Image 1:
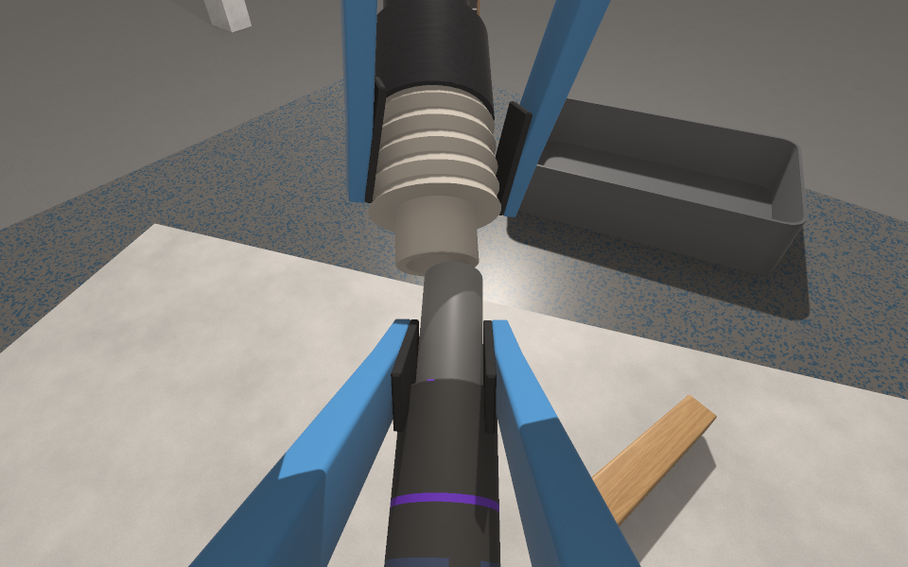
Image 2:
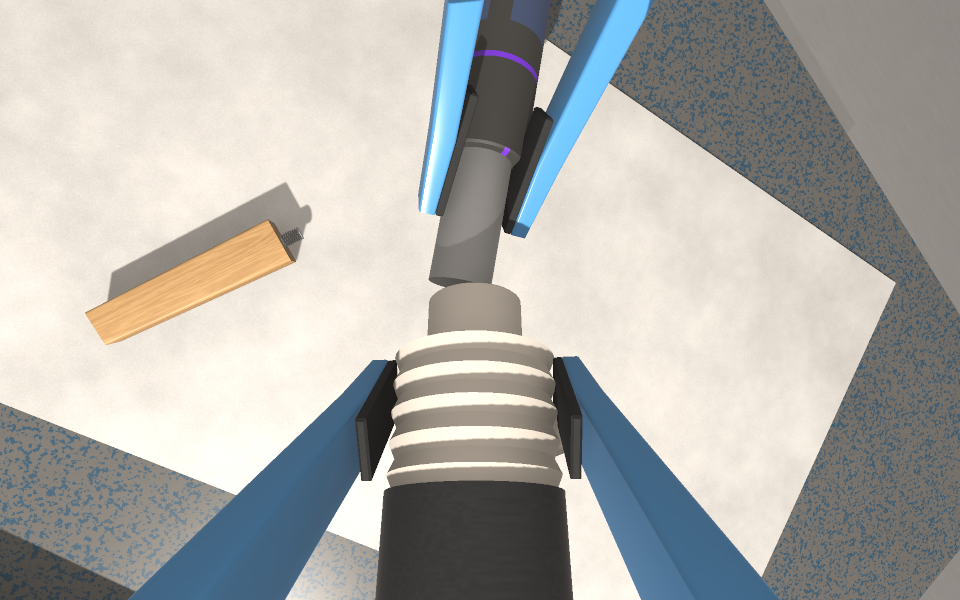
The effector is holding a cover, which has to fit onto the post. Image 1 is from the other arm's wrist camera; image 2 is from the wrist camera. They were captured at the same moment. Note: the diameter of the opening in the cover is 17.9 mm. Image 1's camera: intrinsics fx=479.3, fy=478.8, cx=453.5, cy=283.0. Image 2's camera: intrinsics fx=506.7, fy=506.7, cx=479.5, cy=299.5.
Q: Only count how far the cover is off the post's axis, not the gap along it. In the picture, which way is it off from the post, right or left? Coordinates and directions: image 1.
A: left
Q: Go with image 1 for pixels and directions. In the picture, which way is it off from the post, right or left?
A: left
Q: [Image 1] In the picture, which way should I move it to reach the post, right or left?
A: right
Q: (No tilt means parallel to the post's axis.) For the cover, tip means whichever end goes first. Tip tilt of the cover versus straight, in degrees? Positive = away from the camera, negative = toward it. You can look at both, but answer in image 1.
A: +20°
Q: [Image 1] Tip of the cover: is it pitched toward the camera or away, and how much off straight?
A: Away, 20°
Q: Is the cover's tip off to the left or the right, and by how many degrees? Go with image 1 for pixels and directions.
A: The right, 5°
